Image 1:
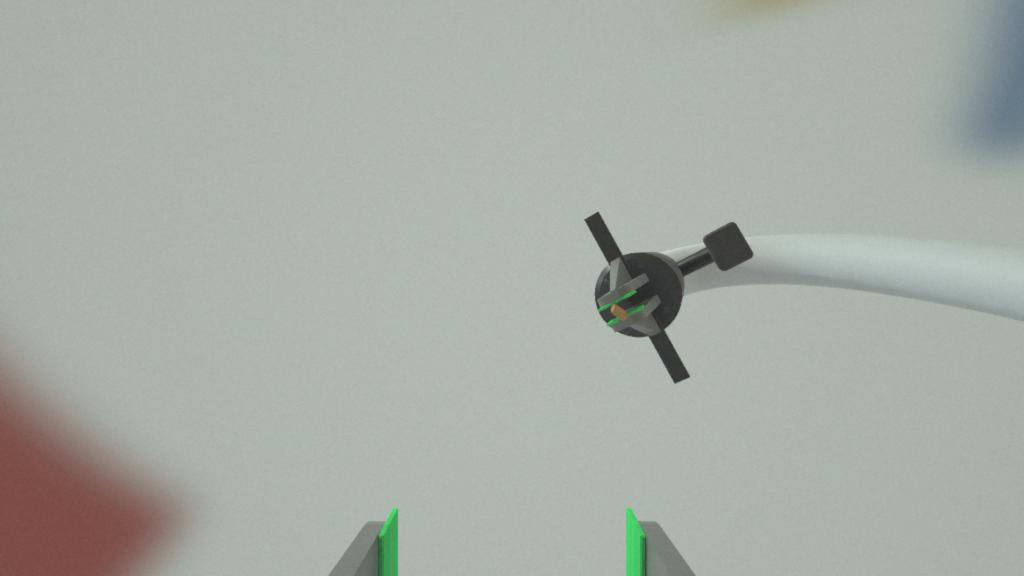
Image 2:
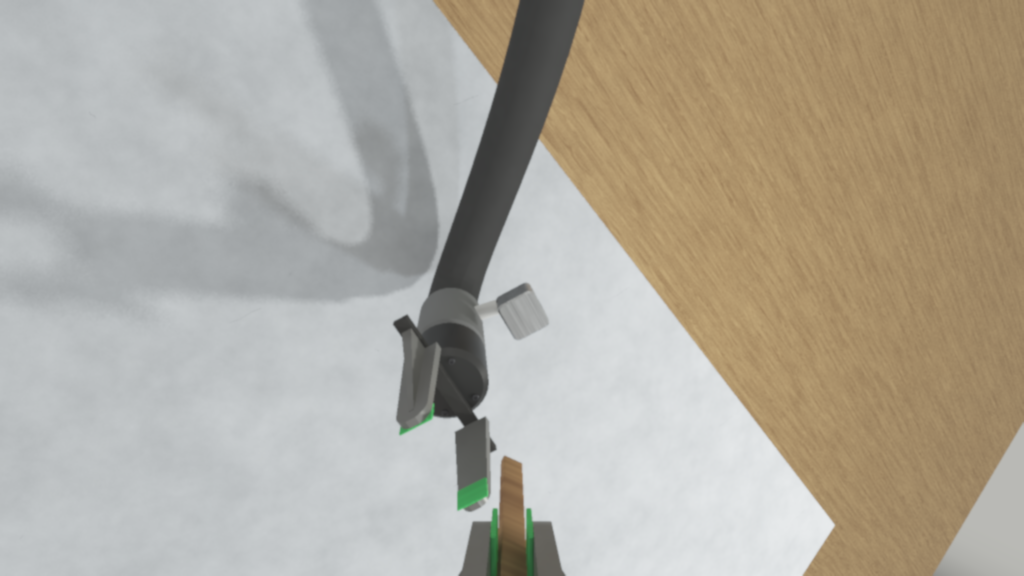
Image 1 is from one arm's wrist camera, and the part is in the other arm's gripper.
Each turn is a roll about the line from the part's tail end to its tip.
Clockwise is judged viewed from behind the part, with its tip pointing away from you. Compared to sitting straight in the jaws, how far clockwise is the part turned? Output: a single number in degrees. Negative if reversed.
26.2
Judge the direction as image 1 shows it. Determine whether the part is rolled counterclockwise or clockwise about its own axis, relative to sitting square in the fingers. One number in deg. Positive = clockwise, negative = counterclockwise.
-26.2
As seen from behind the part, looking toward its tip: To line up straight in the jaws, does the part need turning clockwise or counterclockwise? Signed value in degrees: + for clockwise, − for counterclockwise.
-26.2
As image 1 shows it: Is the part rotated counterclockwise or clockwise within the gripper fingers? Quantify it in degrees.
26.2 deg counterclockwise
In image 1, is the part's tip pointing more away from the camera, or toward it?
toward
